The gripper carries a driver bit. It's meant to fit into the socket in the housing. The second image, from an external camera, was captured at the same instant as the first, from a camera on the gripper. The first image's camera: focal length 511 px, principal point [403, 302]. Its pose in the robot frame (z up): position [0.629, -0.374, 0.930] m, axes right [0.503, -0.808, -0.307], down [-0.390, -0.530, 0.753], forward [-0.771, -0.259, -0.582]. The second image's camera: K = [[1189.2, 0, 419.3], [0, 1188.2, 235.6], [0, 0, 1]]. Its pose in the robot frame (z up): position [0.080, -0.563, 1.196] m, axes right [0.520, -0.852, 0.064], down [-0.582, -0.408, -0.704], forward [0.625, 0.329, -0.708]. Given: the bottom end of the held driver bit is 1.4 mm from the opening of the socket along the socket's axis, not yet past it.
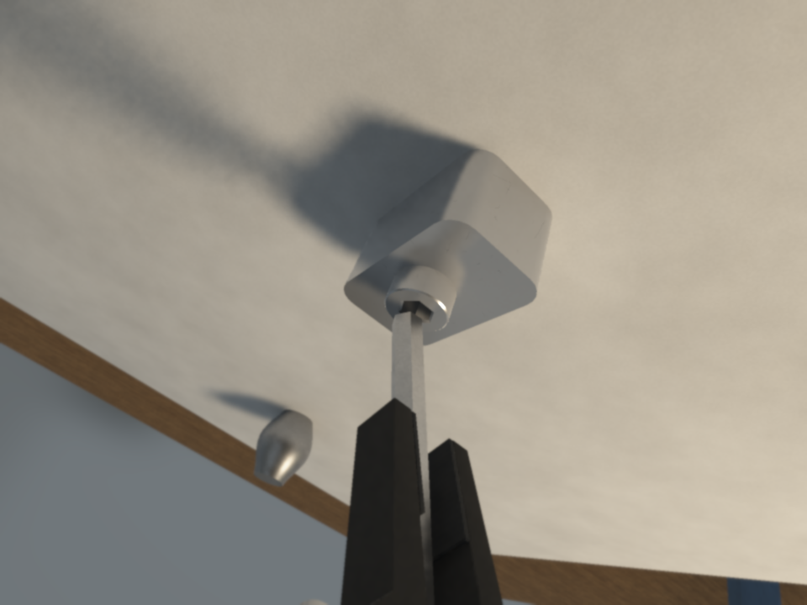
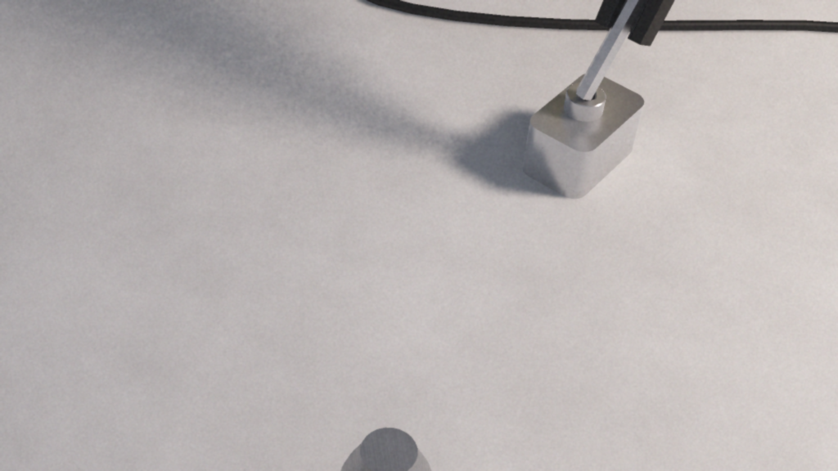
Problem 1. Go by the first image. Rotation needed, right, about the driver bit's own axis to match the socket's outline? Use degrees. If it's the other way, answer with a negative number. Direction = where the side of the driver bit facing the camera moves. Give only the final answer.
-3

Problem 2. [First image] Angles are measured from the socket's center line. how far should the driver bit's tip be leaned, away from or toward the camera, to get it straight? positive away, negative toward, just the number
-11°

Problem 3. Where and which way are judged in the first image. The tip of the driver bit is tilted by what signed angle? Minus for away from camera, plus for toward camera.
-11°

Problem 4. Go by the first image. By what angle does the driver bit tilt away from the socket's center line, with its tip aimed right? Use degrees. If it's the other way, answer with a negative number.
-16

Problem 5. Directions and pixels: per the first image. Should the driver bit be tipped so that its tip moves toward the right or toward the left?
Its tip should move toward the right.

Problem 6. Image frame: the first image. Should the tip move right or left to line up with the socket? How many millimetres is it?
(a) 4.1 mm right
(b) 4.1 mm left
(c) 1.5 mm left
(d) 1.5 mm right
d

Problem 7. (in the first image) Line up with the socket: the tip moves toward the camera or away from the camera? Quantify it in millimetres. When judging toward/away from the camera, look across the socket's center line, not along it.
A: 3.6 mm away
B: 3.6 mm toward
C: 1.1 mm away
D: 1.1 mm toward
B

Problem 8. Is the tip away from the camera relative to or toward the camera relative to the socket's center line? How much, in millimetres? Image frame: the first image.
3.6 mm away

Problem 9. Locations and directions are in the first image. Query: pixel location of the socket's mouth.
[415, 311]

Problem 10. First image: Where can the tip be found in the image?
[406, 320]

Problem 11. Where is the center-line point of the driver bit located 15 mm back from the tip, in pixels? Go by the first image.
[407, 362]

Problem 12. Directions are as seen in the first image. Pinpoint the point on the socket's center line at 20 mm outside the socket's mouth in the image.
[393, 370]

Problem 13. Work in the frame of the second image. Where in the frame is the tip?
[583, 95]

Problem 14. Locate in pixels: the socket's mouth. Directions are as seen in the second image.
[586, 94]

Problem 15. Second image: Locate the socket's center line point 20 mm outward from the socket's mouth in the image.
[593, 60]

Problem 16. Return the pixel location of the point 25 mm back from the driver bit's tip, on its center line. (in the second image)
[607, 52]

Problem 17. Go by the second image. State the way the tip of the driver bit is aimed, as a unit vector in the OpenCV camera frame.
[-0.37, 0.74, 0.57]

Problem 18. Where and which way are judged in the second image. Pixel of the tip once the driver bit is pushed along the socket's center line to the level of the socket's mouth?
[582, 98]

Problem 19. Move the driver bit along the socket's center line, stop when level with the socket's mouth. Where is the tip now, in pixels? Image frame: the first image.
[408, 316]

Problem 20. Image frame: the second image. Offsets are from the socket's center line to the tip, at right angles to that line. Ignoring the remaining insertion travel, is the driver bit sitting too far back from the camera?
No.
